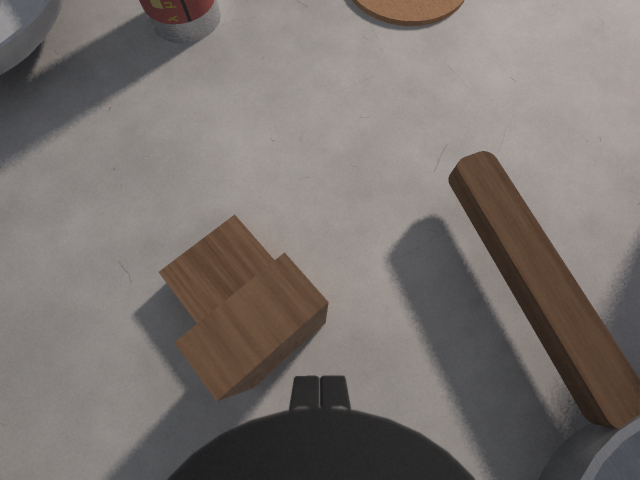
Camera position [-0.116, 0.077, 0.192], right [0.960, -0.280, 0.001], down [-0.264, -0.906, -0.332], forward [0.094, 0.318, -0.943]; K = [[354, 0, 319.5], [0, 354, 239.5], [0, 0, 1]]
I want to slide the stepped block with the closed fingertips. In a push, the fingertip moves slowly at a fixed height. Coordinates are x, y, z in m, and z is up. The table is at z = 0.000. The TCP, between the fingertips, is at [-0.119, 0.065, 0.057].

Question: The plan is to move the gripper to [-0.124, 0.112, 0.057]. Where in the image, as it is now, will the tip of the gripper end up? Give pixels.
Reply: [273, 280]

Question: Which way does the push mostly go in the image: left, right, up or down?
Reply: up

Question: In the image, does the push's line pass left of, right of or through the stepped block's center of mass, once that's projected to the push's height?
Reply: Right of it

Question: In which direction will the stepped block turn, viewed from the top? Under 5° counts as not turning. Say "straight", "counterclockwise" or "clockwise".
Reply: counterclockwise

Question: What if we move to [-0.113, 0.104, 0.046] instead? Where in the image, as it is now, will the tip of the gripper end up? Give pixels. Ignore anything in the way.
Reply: [308, 296]
